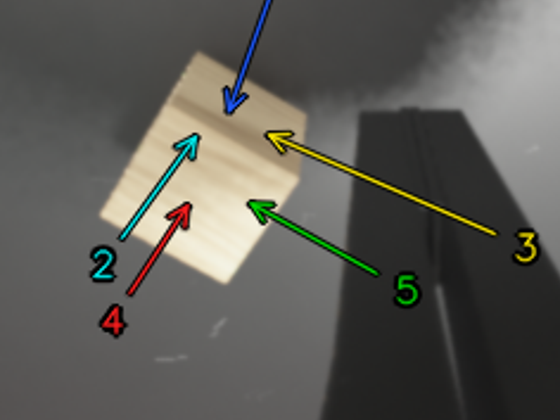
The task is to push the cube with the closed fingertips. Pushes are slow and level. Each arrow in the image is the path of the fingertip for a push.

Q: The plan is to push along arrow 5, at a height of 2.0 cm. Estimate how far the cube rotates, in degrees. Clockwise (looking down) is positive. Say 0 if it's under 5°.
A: 0
